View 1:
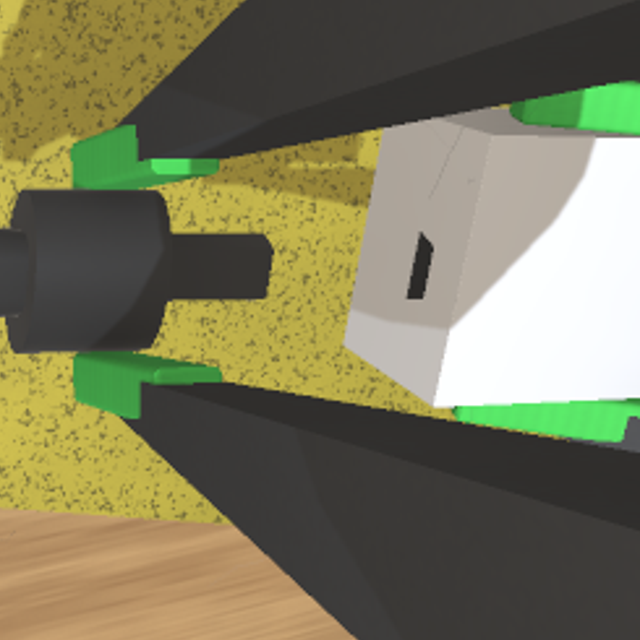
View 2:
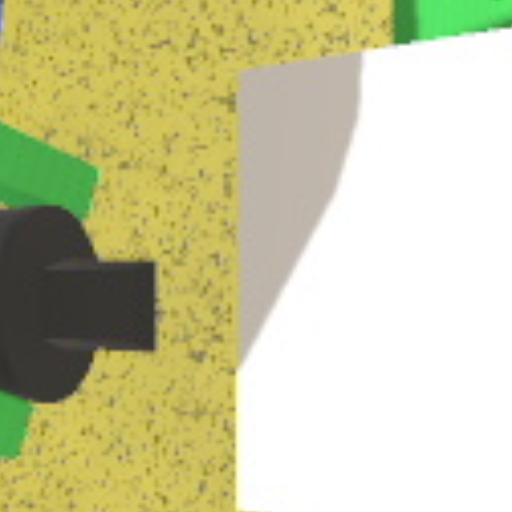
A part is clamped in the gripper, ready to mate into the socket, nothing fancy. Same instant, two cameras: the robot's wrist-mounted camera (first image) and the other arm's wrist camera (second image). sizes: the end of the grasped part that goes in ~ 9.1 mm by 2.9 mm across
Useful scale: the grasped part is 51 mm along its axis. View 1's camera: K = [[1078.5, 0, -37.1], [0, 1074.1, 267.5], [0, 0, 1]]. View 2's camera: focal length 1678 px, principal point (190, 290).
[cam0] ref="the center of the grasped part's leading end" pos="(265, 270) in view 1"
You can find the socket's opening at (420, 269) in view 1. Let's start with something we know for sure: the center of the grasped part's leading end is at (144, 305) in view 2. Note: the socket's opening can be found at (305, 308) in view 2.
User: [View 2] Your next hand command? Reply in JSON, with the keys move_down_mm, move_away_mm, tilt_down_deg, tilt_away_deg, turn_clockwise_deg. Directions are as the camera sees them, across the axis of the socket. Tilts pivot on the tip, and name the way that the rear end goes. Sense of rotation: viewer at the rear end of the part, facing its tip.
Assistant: {"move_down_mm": 0.1, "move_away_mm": 0.1, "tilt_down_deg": 0, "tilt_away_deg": 0, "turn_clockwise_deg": 0}
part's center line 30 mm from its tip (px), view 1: (42, 272)
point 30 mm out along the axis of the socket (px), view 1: (214, 271)
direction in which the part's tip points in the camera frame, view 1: [0.97, -0.01, 0.23]
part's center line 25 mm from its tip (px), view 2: (5, 303)
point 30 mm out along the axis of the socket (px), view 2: (101, 306)
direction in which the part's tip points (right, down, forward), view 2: [0.62, 0.00, -0.78]
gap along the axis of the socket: 2.29 cm
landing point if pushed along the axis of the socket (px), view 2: (305, 307)
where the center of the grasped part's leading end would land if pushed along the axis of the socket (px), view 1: (421, 268)
